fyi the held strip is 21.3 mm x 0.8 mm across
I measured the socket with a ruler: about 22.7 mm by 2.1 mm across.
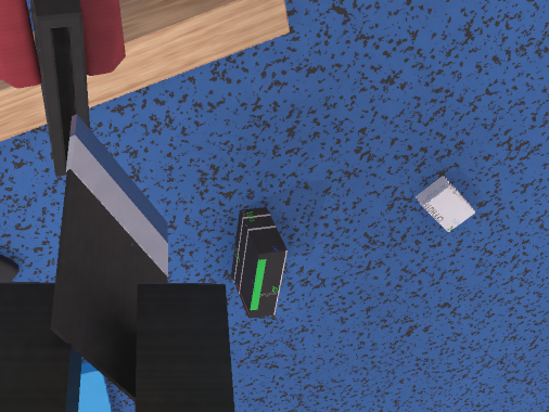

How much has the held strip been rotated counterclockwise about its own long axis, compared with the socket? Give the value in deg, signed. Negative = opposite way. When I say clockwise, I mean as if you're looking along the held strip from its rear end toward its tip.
32
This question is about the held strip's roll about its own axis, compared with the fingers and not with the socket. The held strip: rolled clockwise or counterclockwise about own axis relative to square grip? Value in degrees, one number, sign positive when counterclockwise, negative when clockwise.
32
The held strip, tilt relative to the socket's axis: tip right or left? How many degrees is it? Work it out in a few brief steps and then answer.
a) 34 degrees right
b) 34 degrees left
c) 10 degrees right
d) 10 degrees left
Tip at [122, 173]
30 mm back along its center line: [115, 360]
If it were straight, that would be at [167, 361]
The difference has a component of 50.7 px left
At about 9.36 px/mm, that's 50.7 / 9.36 = 5.4 mm
Its rear end leans asin(5.4 / 30) = 10° that way, so its tip points right
Answer: c
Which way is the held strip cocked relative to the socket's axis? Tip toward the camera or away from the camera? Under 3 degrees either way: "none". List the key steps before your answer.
If it were straight, the held strip would be seen about 43° from end-on
It's seen about 41° from end-on
Its rear end leans 43 - 41 = 2° toward the camera, so its tip points away from the camera
Answer: none
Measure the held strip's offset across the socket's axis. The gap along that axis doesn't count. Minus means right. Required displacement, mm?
5.2 mm
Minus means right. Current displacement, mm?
-5.2 mm
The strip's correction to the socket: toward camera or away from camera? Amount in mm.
Toward camera, 3.0 mm.
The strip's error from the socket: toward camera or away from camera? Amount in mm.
Away from camera, 3.0 mm.
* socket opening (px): [68, 103]
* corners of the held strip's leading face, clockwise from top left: [72, 117], [77, 114], [167, 222], [162, 224]
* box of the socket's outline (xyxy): [52, 27, 81, 168]
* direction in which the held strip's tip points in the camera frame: [0.01, -0.78, 0.62]
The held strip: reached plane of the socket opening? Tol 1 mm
no
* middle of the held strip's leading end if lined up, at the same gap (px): [79, 164]
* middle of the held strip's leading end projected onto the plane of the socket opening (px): [108, 113]
